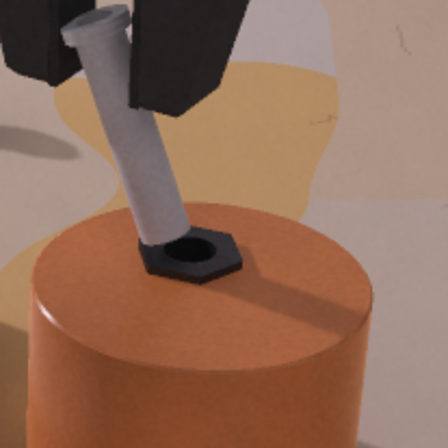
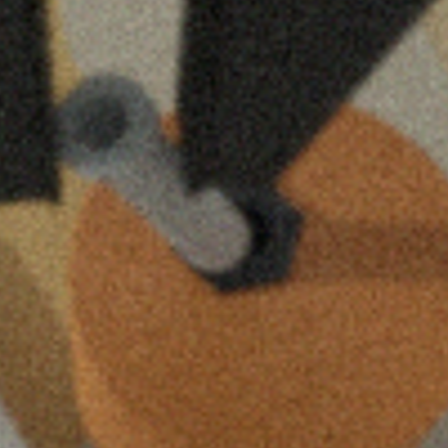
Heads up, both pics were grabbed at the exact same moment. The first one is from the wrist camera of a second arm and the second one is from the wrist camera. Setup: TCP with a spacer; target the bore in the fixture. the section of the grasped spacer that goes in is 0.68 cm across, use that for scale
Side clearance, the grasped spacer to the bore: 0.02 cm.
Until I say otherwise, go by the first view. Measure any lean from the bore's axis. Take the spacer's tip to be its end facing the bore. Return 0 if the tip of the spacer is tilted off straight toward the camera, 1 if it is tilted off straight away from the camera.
0
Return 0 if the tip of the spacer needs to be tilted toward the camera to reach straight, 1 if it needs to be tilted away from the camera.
1
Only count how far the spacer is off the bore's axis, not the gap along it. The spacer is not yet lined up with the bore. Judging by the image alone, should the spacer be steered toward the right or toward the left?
Toward the right
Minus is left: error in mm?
-3.3 mm
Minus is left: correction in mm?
3.3 mm
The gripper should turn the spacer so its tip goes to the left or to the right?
So the tip goes to the left.
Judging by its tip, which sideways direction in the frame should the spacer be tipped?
Left
